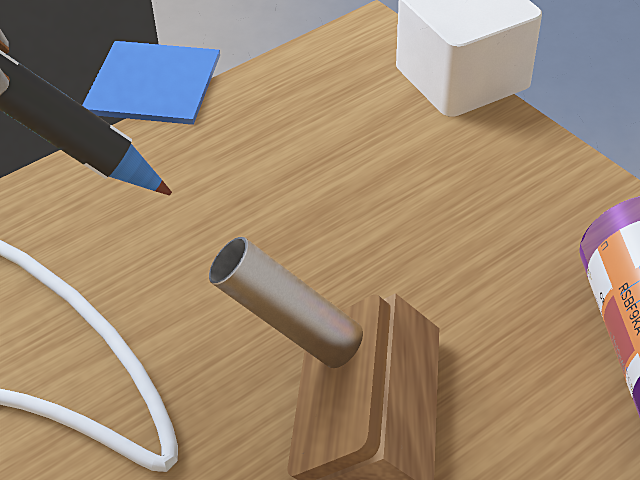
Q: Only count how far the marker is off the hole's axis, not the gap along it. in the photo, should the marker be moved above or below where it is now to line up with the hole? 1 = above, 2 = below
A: 2
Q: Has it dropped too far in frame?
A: No
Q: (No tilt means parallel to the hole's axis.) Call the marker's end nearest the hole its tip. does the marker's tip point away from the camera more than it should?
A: no
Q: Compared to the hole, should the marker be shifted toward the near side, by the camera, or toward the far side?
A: Toward the near side, 5.5 mm.
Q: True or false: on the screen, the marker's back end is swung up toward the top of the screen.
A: False
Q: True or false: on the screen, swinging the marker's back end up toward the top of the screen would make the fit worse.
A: False
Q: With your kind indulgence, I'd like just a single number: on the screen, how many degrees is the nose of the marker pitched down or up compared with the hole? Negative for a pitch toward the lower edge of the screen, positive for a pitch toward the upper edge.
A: +3°
